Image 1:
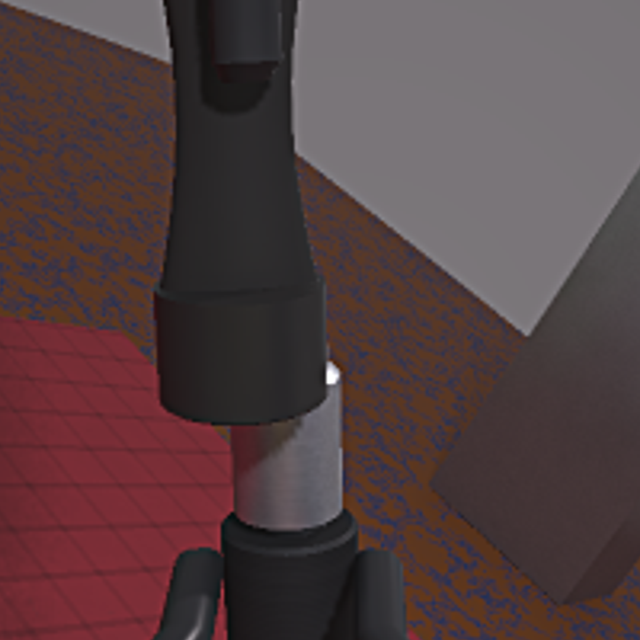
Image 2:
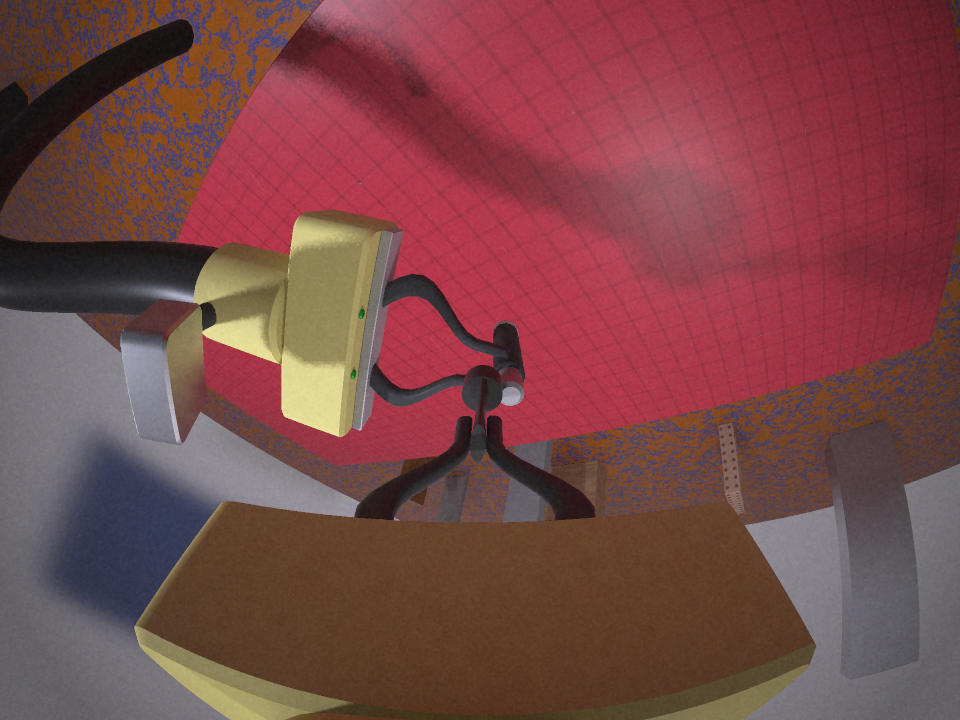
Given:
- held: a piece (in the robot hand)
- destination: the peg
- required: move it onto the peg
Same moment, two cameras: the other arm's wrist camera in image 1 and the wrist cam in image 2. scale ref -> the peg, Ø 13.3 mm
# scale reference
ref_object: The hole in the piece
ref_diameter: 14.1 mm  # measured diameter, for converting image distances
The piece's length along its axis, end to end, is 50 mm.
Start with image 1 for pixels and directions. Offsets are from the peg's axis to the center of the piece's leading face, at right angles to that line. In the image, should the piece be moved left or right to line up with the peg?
Right

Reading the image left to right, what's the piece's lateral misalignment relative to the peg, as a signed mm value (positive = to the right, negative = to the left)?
-5 mm

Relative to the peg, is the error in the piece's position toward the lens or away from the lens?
Toward the lens

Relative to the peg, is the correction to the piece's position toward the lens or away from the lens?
Away from the lens

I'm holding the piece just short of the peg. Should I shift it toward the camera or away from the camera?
I should shift it away from the camera.
